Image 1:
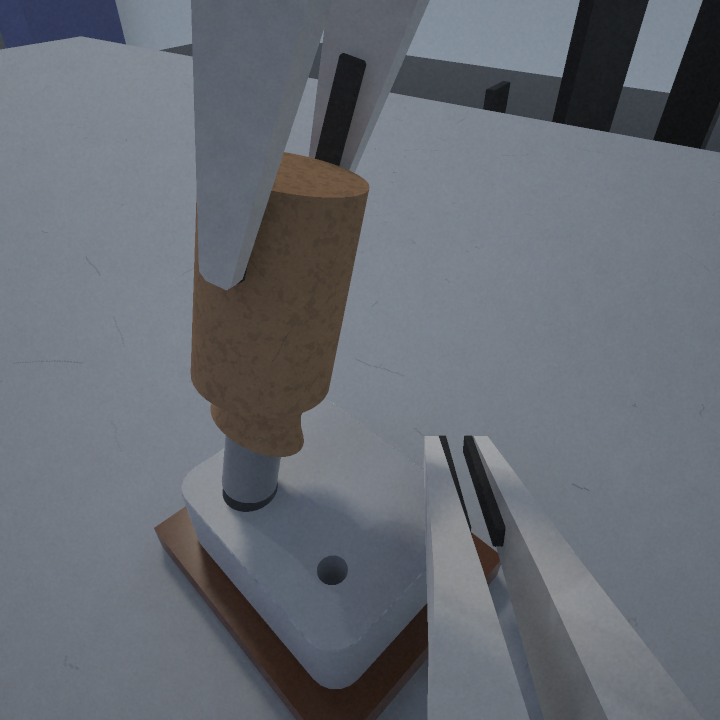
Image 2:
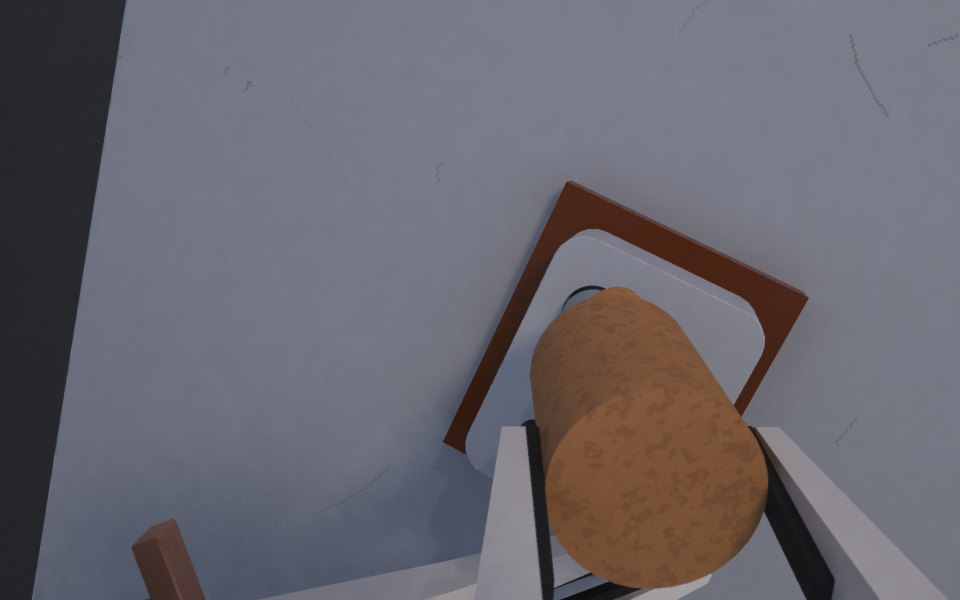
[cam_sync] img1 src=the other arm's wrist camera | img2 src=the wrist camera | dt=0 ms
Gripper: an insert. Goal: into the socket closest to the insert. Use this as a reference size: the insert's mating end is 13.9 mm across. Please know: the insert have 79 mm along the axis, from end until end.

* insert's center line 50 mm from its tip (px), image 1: (269, 312)
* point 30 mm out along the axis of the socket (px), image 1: (232, 407)
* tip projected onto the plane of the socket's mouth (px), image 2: (592, 316)
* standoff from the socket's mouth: 1.9 mm
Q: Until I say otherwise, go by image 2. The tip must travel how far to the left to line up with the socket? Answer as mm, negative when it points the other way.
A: 0.0
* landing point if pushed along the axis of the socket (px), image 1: (250, 488)
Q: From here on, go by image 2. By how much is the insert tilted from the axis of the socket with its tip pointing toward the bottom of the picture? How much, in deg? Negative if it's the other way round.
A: -7
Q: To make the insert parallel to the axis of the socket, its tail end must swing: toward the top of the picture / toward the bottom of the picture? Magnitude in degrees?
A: up, 7°
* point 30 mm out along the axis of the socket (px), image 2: (577, 344)
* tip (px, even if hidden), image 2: (591, 318)
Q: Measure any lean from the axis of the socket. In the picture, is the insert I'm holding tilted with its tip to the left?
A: Yes
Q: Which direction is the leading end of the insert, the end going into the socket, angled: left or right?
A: left
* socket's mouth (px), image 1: (250, 488)
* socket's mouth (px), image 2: (592, 316)
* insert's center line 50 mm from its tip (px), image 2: (624, 407)
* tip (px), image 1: (249, 483)
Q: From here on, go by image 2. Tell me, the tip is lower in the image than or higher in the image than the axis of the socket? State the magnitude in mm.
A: 0.0 mm
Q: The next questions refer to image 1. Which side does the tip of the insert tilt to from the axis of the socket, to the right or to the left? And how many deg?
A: left, 13°
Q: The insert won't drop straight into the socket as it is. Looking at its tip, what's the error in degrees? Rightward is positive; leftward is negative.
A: -13°
